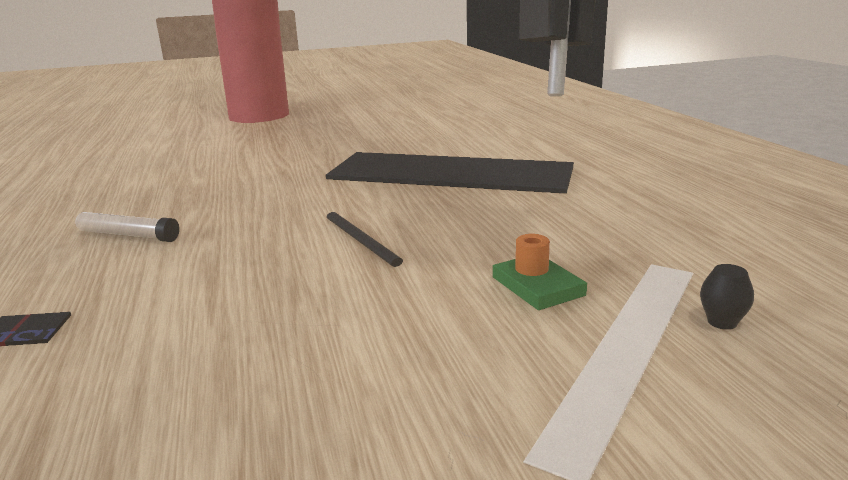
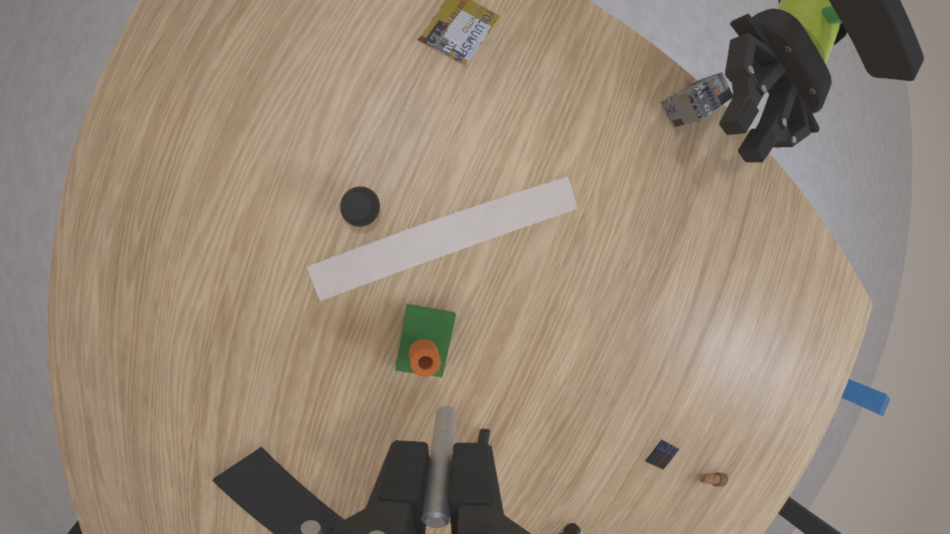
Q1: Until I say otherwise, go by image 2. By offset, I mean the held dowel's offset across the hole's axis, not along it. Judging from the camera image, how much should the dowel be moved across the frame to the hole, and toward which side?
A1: 4 mm toward the left

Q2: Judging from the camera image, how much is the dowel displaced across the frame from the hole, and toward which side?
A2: 4 mm toward the right

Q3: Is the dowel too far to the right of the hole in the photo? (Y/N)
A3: Y

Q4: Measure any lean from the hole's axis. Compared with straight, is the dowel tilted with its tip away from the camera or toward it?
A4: It's tilted with its tip toward the camera.

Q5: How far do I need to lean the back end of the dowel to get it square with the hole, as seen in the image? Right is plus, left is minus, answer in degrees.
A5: 13°

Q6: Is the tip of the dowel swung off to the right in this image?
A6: Yes.

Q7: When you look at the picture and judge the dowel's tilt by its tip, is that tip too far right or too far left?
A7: The tip is too far right.

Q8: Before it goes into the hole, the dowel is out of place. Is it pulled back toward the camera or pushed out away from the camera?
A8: Pulled back

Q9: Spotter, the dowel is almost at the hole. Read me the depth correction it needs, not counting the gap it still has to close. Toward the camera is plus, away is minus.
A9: -11 mm

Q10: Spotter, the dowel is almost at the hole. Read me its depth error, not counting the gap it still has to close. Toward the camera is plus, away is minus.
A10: +11 mm
